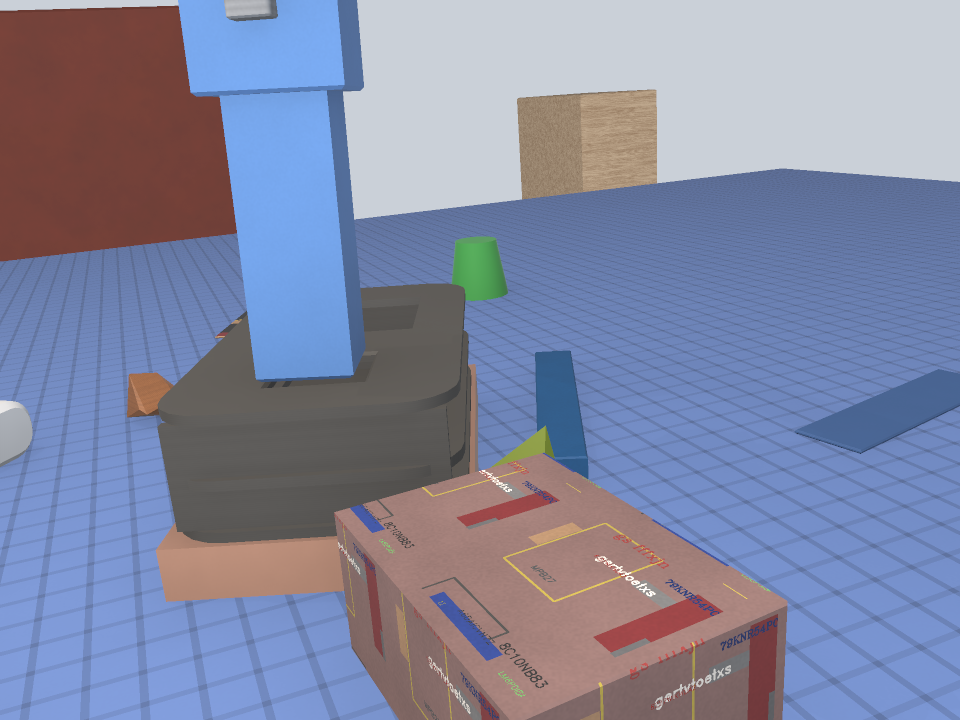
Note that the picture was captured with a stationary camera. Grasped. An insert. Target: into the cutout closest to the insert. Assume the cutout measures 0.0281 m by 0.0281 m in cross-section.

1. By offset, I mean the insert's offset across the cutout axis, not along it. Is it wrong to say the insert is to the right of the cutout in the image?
Yes
